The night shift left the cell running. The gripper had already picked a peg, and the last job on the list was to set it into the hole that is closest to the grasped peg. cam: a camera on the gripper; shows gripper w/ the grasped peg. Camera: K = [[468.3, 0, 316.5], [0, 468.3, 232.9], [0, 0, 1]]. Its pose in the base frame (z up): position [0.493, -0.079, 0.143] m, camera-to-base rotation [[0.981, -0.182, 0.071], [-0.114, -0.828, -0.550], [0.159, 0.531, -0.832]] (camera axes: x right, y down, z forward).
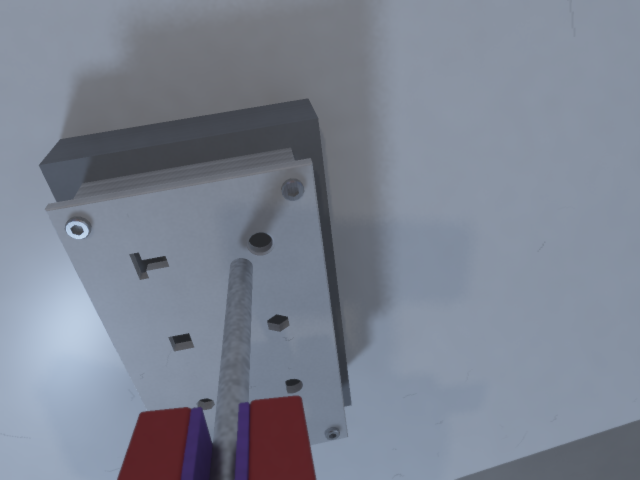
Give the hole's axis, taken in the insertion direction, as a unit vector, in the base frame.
[0.00, 0.00, -1.00]
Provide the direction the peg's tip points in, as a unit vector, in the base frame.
[0.07, 0.01, -1.00]
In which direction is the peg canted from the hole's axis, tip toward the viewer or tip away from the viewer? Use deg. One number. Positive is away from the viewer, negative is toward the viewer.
-1
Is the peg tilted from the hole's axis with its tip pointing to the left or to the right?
Right
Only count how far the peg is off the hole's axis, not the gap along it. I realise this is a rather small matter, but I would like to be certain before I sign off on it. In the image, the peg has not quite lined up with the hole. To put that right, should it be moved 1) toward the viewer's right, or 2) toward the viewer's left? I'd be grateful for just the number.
1
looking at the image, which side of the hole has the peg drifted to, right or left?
left
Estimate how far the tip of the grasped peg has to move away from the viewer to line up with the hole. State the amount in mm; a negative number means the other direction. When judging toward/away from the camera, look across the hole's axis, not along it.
-3
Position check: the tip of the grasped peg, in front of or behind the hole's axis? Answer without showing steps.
Behind
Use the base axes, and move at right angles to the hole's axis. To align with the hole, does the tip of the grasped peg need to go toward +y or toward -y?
+y
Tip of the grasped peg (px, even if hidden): (241, 265)
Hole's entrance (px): (260, 243)
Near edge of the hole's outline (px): (260, 233)
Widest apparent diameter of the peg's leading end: 19 px
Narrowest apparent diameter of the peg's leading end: 14 px
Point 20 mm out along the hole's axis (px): (266, 295)
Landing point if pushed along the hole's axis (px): (241, 256)
